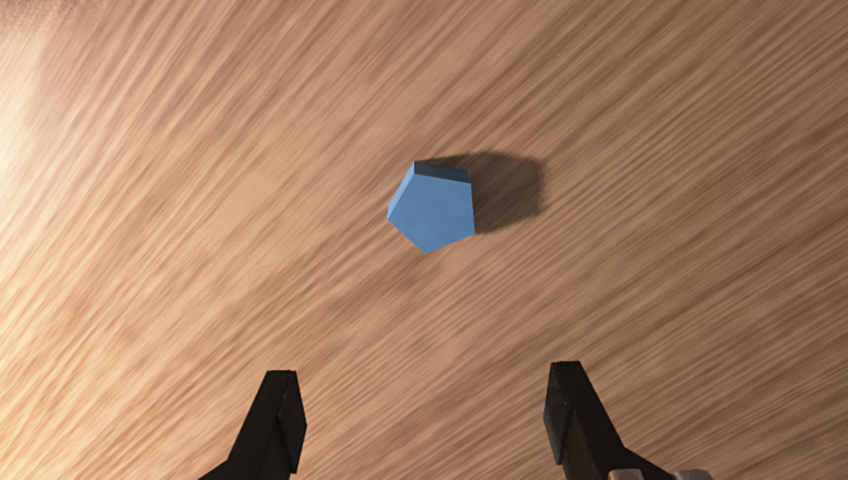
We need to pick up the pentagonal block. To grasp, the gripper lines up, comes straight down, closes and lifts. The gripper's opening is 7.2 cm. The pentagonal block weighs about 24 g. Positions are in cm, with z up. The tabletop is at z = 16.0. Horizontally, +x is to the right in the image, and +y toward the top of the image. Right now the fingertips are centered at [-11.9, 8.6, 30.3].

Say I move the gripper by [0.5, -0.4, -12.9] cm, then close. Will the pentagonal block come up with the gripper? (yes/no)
yes
